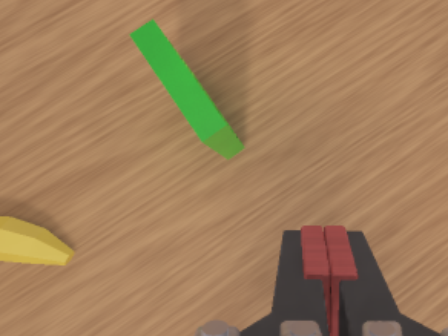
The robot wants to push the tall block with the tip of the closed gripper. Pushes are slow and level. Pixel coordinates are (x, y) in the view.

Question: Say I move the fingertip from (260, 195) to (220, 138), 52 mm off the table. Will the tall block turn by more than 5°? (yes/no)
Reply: no
